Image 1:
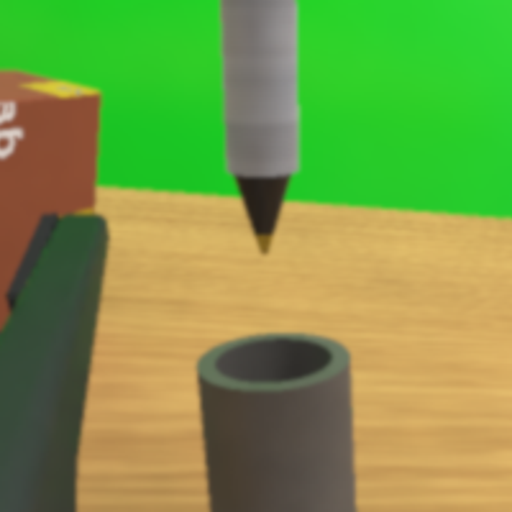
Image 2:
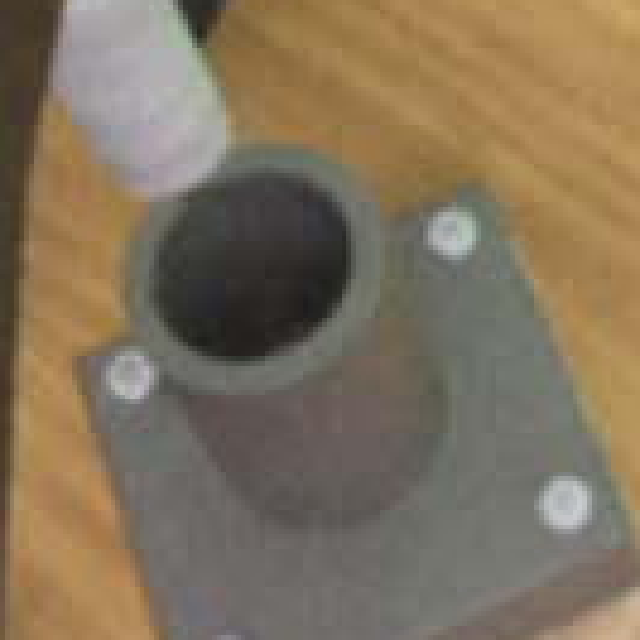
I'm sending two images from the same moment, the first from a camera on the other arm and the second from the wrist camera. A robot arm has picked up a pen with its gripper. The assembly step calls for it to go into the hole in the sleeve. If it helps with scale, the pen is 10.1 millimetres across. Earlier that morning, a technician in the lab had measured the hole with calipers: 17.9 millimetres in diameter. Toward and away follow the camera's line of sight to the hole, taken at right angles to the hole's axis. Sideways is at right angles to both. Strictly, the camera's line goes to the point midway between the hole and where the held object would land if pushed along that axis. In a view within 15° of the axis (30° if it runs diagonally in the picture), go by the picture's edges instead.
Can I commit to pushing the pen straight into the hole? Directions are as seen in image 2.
No. Swing the pen's back end 2.4 deg further from the camera, pivoting on its leading end. Then push it straight in.

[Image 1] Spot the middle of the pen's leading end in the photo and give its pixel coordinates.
[264, 253]

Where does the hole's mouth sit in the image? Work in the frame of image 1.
[273, 359]

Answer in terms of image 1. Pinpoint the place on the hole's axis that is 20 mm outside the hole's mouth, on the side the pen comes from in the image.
[265, 231]

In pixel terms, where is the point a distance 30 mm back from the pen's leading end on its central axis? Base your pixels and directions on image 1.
[259, 39]

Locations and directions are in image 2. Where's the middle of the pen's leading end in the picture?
[196, 195]

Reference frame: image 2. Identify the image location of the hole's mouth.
[253, 264]

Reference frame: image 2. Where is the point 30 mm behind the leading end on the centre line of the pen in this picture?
[109, 39]

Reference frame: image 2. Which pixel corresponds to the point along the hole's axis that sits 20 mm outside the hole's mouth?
[204, 170]

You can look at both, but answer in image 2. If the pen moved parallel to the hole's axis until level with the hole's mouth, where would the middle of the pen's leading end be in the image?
[238, 273]

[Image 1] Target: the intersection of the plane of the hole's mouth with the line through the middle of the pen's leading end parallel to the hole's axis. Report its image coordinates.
[271, 363]
